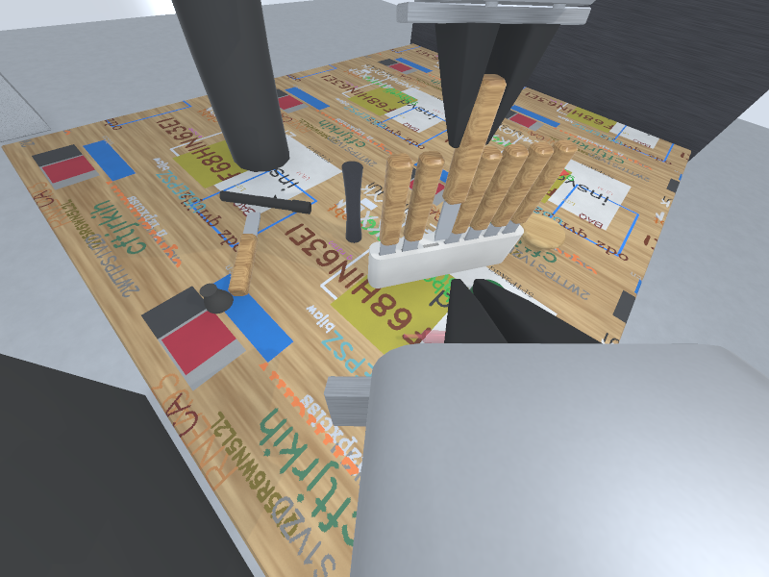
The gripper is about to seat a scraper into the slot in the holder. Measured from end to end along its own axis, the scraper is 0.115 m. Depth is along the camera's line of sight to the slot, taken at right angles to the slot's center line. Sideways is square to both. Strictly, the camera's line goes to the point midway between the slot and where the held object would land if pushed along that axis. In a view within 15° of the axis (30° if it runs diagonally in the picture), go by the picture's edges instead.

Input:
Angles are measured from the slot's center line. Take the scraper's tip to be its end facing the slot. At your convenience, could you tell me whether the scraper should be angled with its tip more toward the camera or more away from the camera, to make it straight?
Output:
Away

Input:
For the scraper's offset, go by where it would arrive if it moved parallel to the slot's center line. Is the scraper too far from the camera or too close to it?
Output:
Too close to the camera, by 8.2 mm.

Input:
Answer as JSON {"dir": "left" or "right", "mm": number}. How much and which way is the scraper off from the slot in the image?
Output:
{"dir": "right", "mm": 7.0}

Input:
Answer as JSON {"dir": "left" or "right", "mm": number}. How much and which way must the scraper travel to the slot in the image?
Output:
{"dir": "left", "mm": 7.0}

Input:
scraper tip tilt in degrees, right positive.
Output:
3

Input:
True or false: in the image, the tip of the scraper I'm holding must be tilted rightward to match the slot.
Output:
False
